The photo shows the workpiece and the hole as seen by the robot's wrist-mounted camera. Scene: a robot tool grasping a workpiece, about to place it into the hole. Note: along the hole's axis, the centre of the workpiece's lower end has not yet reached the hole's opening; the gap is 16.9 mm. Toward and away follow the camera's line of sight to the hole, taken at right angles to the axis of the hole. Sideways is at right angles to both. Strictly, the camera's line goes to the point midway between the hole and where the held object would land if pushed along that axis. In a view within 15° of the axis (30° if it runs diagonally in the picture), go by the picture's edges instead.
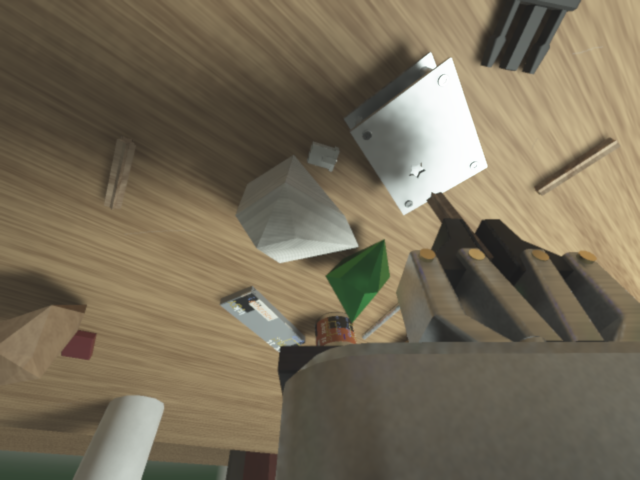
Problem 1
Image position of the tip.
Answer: (433, 197)
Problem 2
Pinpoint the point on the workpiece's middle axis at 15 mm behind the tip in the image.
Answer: (447, 215)
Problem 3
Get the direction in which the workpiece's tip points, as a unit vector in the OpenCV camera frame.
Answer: [-0.09, -0.65, 0.75]
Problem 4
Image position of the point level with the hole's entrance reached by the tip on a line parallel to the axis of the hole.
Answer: (421, 180)
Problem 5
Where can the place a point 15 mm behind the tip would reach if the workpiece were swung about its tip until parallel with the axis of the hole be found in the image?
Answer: (447, 214)
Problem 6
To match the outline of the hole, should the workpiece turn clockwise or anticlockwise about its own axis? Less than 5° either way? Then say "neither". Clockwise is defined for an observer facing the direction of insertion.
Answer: anticlockwise
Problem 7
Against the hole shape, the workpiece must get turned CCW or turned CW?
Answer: CCW
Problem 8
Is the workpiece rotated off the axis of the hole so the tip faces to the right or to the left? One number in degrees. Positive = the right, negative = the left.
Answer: 1
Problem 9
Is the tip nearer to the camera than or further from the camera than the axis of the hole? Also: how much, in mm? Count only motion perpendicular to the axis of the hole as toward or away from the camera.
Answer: further, 6 mm
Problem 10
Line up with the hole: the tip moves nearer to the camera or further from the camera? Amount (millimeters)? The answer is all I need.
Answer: nearer, 6 mm
